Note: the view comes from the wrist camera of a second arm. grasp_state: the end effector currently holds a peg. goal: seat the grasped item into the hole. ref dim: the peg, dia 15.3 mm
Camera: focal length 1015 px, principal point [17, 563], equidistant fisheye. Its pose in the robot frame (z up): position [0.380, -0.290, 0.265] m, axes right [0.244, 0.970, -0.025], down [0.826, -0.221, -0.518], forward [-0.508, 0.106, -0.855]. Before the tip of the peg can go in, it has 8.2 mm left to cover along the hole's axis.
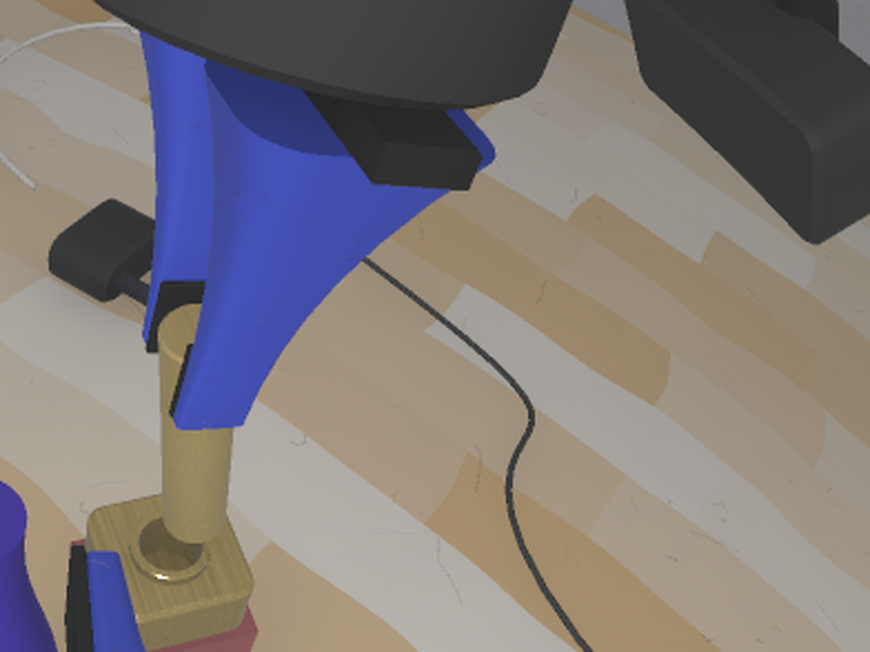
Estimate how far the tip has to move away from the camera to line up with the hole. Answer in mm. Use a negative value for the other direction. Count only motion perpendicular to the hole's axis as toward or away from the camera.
-4
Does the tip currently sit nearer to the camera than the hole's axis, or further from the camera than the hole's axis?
Further
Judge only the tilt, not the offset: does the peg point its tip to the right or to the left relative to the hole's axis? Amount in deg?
Right, 5 deg
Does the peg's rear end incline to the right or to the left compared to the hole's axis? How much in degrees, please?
Left, 5 deg
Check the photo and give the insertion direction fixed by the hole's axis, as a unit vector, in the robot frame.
[0.00, 0.00, -1.00]
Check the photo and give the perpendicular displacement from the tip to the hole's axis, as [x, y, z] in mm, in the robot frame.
[1.0, -5.4, 0.0]
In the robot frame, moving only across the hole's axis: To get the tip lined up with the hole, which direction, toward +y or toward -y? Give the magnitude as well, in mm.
-y, 5 mm
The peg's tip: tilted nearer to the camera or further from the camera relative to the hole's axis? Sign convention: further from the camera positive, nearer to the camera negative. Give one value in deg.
+6
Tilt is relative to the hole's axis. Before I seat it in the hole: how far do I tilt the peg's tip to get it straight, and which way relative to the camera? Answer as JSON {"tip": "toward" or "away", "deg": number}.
{"tip": "toward", "deg": 6}
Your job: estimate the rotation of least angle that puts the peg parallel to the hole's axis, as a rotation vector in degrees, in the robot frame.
[-7, -2, 0]
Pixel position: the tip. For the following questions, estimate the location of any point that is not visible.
[194, 516]
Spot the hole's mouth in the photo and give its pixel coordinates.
[171, 543]
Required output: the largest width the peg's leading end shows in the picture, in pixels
57 px
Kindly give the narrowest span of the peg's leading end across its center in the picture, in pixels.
50 px
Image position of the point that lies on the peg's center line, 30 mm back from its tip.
[196, 448]
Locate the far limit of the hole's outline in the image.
[176, 517]
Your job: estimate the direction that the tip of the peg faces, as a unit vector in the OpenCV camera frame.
[0.13, 0.45, 0.88]
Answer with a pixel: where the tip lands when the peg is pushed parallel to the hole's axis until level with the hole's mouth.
[190, 535]
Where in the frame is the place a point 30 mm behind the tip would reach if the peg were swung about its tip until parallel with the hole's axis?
[210, 440]
